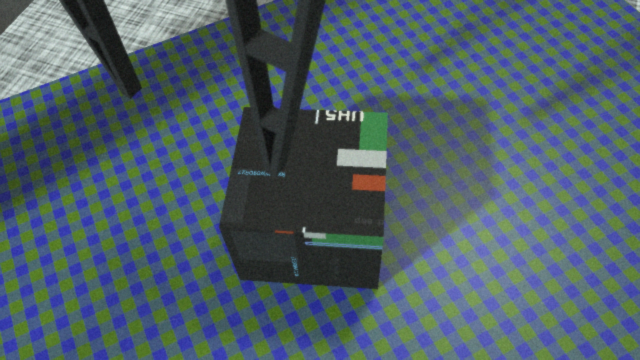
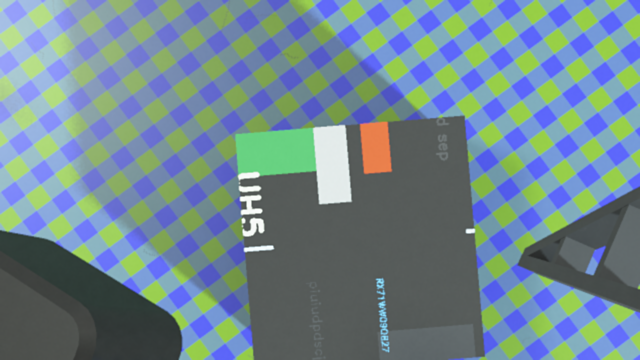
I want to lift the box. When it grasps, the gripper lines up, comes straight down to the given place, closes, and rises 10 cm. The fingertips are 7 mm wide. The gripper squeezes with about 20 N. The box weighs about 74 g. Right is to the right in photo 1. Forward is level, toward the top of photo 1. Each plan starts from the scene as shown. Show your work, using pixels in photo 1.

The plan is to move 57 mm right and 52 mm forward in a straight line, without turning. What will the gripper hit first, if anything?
Path of the gripper's tip: (200, 127) to (350, 25)
Height above the table: 114 mm to 114 mm
Nothing is in the way.
Answer: Nothing

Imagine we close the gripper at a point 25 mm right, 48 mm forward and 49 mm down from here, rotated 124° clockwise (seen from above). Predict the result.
Open fingertips: (221, 132) and (345, 89)
Their height above the table: 66 mm
Way in: clear.
Between the pads: nothing. They close 7 mm short of it.
Answer: The fingers miss it, and close on air.
